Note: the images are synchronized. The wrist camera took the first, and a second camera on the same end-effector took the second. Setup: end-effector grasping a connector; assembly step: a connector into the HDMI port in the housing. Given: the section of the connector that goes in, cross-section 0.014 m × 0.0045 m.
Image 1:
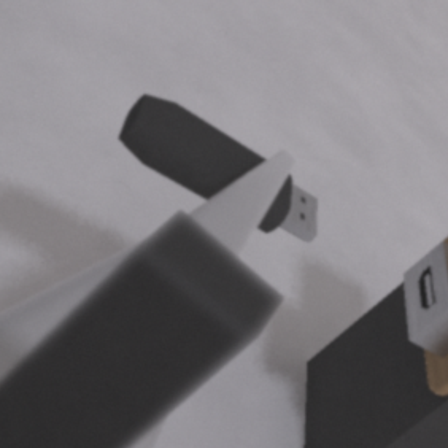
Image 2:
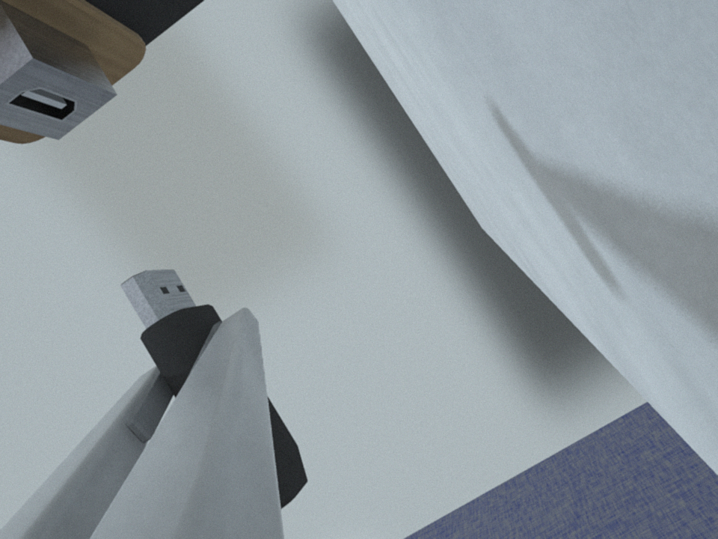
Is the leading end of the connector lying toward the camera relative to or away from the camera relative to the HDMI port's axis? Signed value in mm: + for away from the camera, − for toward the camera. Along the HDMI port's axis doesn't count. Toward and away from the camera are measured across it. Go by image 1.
-0.4
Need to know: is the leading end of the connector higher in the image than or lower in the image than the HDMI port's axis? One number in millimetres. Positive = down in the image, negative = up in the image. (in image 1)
0.7
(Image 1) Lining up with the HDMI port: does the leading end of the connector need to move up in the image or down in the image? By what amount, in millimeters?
0.7 mm up
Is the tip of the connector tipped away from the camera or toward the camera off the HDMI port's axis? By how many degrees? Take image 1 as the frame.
0°
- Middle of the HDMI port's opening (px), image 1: (426,288)
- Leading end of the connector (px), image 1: (311,222)
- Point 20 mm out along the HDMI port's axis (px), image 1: (368,253)
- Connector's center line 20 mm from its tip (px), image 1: (238,179)
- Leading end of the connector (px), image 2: (150,275)
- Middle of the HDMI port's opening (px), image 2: (47,103)
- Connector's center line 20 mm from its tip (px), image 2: (209,373)
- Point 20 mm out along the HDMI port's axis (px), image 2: (102,194)
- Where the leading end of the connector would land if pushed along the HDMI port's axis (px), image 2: (46,101)
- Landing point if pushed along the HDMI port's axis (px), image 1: (425,291)
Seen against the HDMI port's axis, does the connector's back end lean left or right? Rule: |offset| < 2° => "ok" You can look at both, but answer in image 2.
ok
